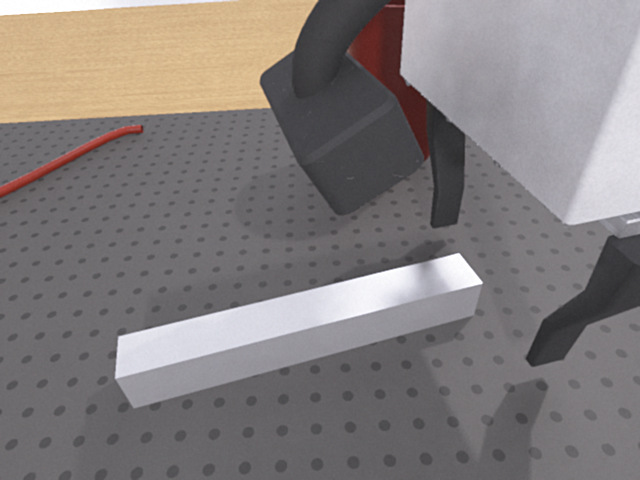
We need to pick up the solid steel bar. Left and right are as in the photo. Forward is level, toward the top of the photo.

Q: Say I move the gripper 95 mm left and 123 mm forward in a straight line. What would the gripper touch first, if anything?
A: The solid steel bar
